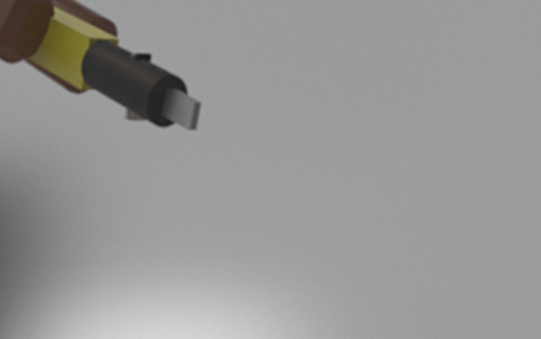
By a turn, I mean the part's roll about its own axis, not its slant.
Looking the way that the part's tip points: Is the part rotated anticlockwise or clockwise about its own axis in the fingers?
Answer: clockwise
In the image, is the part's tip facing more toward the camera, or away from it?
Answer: toward
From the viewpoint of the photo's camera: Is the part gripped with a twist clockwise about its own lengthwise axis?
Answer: no
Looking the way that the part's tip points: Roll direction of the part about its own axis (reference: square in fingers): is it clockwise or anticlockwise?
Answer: clockwise
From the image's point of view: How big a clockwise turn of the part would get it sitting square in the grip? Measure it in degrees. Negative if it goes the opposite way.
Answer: 20
